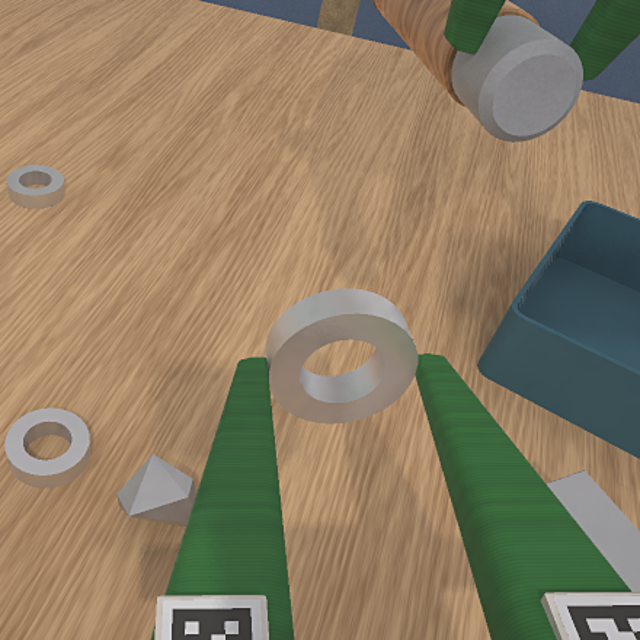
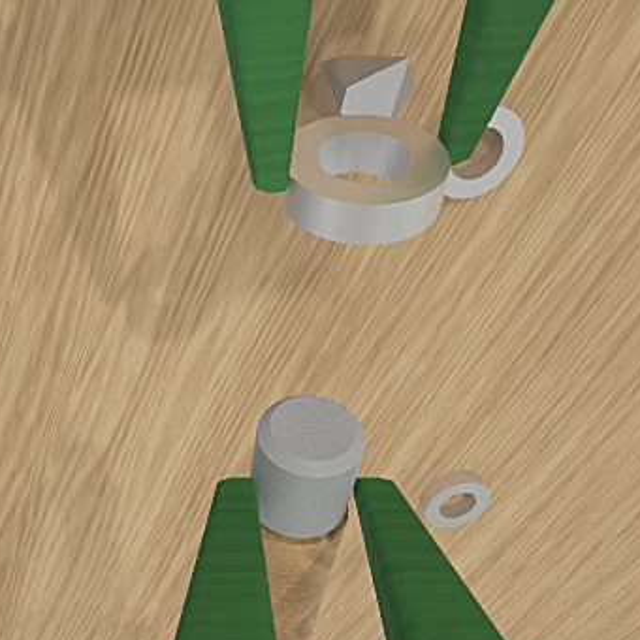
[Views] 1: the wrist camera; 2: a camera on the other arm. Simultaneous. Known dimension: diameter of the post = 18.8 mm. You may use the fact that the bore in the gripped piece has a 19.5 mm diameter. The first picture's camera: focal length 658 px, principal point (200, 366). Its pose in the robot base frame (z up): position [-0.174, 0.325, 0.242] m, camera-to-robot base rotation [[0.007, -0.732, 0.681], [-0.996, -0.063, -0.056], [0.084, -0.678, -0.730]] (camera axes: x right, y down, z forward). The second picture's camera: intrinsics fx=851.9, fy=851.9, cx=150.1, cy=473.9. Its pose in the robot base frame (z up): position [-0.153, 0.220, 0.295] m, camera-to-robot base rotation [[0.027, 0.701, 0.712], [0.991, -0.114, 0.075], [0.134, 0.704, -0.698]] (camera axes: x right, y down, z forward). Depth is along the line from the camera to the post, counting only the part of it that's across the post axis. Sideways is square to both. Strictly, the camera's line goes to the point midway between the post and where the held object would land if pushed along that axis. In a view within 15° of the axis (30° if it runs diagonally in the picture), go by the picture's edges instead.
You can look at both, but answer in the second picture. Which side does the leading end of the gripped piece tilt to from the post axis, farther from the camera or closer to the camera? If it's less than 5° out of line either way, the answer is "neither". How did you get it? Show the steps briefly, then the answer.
Leading end at (358, 197)
10 mm back along its center line: (365, 154)
If it were straight, that would be at (367, 155)
The difference has a component of 0.2 px farther from the camera
At about 2.71 px/mm, that's 0.2 / 2.71 = 0.1 mm
Its tail end leans asin(0.1 / 10) = 1° that way, so its leading end points closer to the camera
Final answer: neither
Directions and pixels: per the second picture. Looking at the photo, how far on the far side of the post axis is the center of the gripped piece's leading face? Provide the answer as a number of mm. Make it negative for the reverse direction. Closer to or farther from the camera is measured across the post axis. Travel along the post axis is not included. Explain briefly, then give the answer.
The second picture: leading end at (358, 197), post at (312, 427)
The first picture: leading end at (335, 346), post at (533, 96)
Let g be the gap along the axis, d the offset away from the second picture's camera, and s the offset to the right in the second picture
s ≈ -1.1 mm
In the second picture it looks 49.6 mm out along the axis: 0.67 g + 0.74 d = 49.6
In the first picture it looks 64.0 mm across the axis (down is positive): 1.0 d + 0.09 s = 64.0
Solving: g = 3.2 mm, d = 64.1 mm
Final answer: 64.1
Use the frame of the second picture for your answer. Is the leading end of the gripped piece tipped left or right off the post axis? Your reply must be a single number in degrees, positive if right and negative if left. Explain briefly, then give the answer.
Leading end at (358, 197)
10 mm back along its center line: (365, 154)
If it were straight, that would be at (367, 155)
The difference has a component of 2.1 px left
At about 4.99 px/mm, that's 2.1 / 4.99 = 0.4 mm
Its tail end leans asin(0.4 / 10) = 2° that way, so its leading end points right
Final answer: 2
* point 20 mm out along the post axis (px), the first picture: (580, 137)
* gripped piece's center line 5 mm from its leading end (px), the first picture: (339, 359)
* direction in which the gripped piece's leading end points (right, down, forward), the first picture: [-0.03, -0.67, 0.75]
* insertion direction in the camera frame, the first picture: [0.01, -0.65, 0.76]
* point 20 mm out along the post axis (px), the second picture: (332, 340)
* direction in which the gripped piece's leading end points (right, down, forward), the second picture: [0.04, 0.63, 0.78]
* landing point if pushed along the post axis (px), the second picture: (355, 209)
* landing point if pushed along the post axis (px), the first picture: (333, 338)
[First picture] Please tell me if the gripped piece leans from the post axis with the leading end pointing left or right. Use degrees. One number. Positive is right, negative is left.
-1
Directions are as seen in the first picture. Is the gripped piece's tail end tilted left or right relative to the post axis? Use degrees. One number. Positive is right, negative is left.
1
